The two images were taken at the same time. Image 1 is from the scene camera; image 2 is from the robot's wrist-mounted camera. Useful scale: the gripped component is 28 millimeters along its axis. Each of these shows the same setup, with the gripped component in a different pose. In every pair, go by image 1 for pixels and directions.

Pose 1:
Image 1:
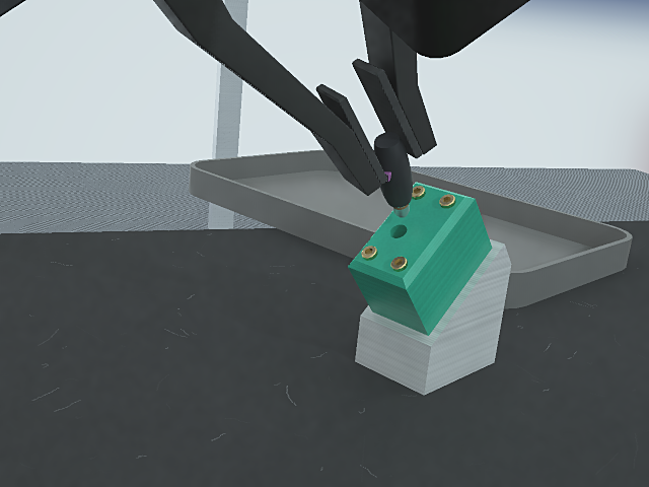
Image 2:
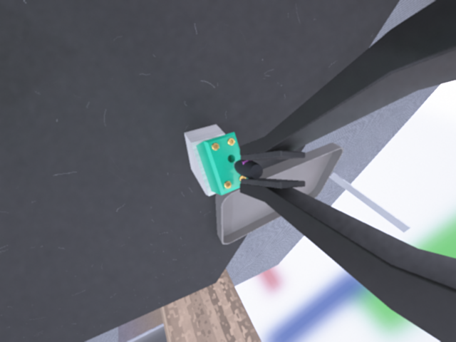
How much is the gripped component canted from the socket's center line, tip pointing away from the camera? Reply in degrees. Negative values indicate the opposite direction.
0
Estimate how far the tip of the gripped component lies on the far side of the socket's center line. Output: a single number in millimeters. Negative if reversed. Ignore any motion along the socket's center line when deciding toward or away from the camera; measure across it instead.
3.0
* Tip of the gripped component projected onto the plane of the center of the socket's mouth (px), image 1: (405, 220)
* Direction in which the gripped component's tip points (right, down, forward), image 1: [0.22, 0.70, 0.68]
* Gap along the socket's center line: 2.8 mm

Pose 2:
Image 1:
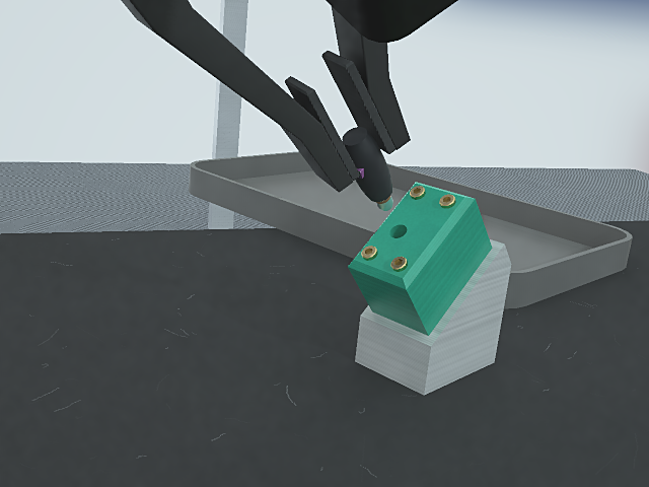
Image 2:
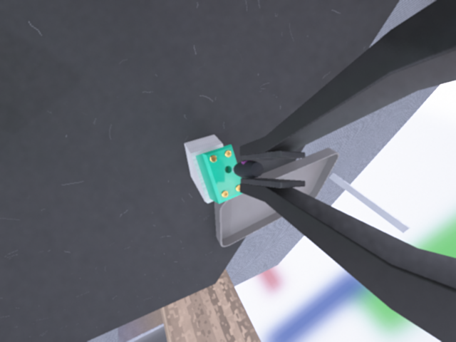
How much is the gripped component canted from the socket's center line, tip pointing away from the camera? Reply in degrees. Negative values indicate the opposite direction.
0
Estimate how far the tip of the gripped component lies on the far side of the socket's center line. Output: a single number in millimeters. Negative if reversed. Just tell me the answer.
0.0
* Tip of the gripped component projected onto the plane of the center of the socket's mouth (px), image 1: (398, 231)
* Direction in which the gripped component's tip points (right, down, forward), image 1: [0.36, 0.64, 0.68]
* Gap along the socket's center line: 10.7 mm

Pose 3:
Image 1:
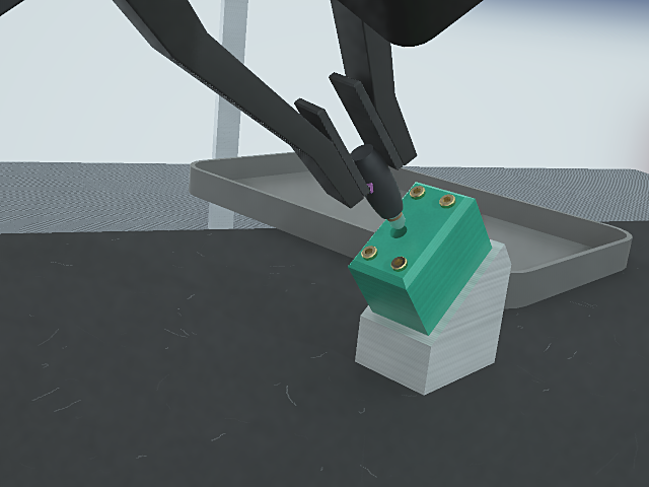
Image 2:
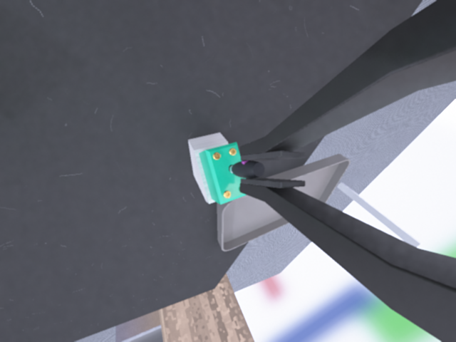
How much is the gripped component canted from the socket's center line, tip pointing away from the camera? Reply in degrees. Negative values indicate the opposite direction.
-8
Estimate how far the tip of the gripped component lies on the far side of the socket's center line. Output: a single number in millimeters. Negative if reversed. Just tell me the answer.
-1.3
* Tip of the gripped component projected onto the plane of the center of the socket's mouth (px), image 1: (402, 232)
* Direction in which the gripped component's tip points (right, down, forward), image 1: [0.43, 0.71, 0.56]
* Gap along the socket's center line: 3.3 mm
